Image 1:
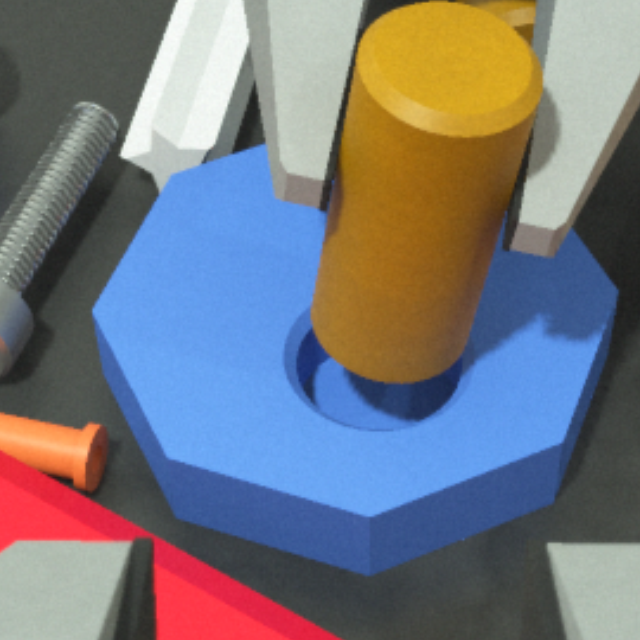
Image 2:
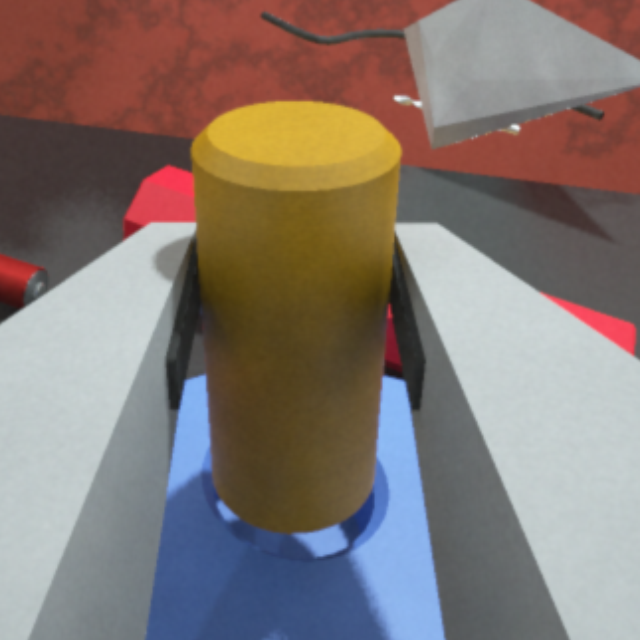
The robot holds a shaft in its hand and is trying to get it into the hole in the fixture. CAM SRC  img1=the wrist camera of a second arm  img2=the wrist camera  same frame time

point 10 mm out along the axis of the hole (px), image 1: (379, 313)

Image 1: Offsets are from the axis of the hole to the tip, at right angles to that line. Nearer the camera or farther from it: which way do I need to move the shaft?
Nearer the camera.

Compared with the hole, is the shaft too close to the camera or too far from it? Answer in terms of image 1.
Too far
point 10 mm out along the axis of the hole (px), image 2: (305, 431)
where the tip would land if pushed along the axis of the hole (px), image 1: (387, 342)

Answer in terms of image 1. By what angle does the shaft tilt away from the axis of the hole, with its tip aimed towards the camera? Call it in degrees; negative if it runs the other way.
-1

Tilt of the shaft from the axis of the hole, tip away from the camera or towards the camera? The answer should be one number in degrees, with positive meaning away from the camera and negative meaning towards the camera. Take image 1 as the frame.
+1
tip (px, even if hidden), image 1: (388, 327)
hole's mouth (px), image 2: (296, 476)
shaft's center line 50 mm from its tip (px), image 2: (296, 183)
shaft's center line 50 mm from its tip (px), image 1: (443, 95)
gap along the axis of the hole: 0.4 cm

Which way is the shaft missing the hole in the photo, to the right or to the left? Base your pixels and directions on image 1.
It's missing it to the right.

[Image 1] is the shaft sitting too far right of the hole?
yes
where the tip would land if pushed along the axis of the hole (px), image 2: (290, 490)
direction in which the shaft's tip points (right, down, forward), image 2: [-0.01, 0.89, 0.46]
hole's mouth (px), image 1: (379, 355)

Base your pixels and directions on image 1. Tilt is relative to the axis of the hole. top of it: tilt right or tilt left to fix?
left

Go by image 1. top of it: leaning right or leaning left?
right
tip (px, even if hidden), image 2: (293, 473)
